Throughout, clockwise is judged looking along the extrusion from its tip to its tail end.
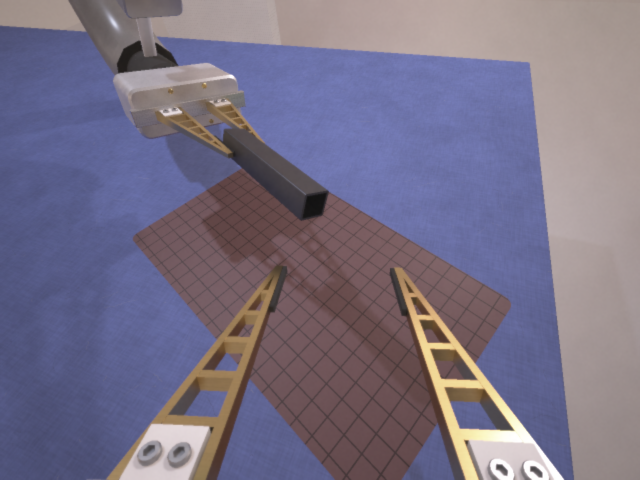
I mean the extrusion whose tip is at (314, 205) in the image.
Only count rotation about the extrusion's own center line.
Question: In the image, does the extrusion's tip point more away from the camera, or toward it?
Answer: Toward

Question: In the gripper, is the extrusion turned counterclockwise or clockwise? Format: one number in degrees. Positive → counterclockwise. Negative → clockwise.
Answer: -12.2
